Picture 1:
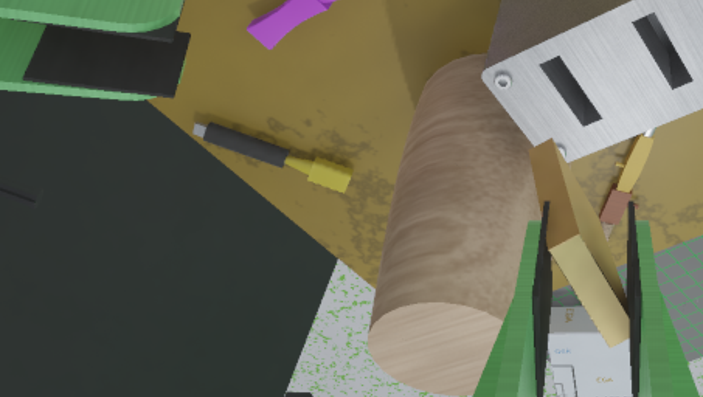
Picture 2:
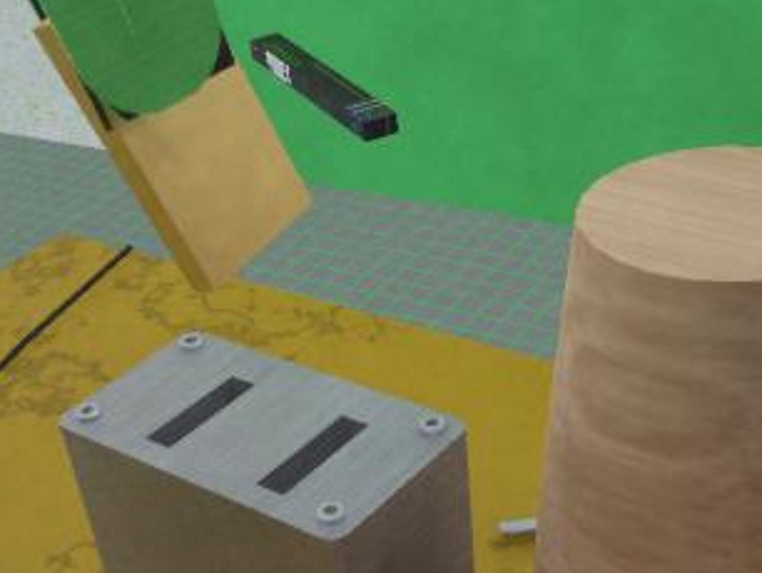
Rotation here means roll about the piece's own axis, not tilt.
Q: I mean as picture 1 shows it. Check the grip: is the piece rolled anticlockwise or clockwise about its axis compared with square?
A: Anticlockwise

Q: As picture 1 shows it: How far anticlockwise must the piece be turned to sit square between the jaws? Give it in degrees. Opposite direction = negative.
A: -26

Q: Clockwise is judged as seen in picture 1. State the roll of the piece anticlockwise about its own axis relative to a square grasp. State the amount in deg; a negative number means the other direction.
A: 26
